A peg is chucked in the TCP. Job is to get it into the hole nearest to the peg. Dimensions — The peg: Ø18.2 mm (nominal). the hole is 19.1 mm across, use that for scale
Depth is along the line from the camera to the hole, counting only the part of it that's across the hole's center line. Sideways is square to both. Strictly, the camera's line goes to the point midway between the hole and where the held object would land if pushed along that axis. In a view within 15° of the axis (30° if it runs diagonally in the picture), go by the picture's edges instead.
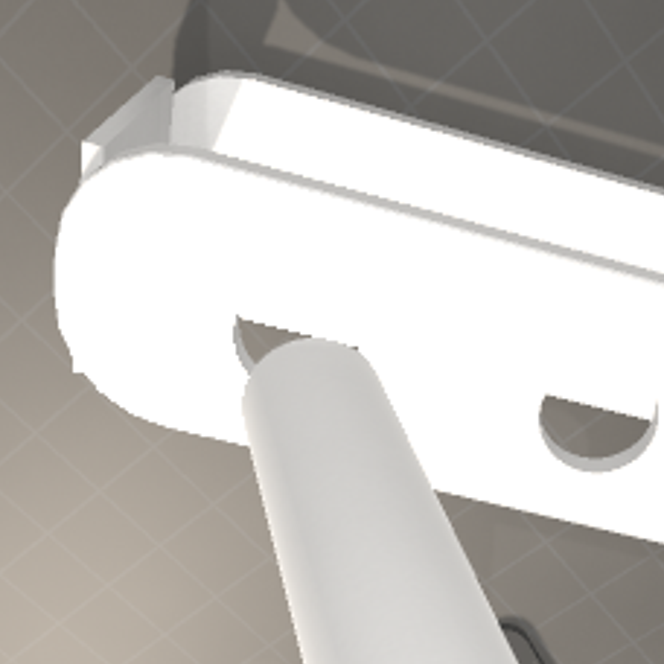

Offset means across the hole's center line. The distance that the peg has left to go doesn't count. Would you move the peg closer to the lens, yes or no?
No
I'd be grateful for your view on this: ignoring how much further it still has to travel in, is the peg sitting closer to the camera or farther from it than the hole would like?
closer
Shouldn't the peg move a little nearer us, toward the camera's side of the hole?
No
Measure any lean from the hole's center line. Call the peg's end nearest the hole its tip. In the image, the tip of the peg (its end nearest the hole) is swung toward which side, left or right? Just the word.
left
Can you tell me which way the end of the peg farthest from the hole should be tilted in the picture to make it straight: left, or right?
Left
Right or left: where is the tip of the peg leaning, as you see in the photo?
left
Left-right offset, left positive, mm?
-4.7 mm
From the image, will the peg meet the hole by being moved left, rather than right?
Yes
